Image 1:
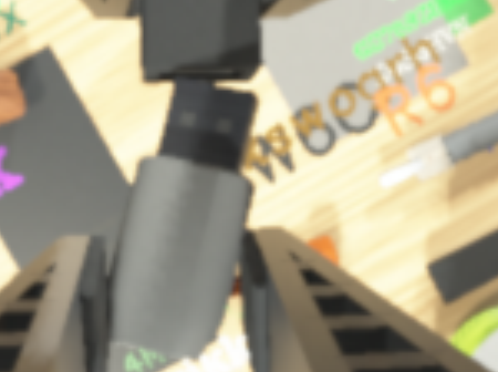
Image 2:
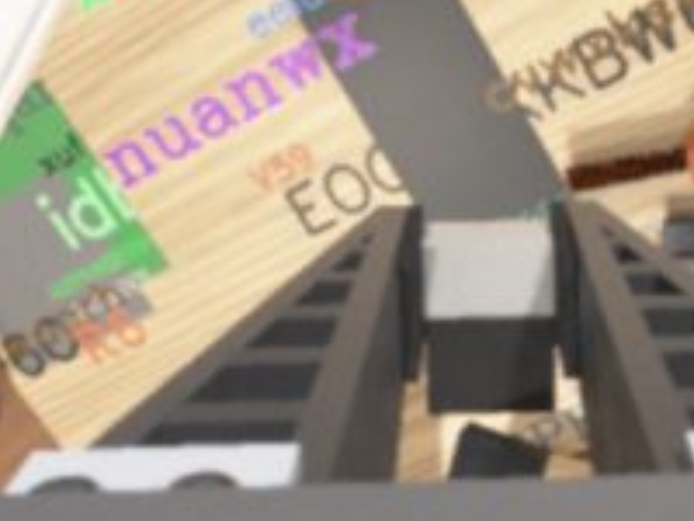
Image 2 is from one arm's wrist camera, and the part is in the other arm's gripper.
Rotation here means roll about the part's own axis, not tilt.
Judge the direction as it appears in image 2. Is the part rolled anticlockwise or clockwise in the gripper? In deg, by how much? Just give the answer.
Clockwise, 12 degrees
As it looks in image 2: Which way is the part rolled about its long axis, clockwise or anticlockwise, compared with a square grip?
Clockwise
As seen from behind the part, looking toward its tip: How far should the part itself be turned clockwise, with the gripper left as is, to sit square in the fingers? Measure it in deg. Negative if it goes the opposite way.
12
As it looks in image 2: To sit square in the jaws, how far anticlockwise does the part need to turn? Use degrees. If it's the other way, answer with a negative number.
12
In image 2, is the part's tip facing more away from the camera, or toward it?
Toward
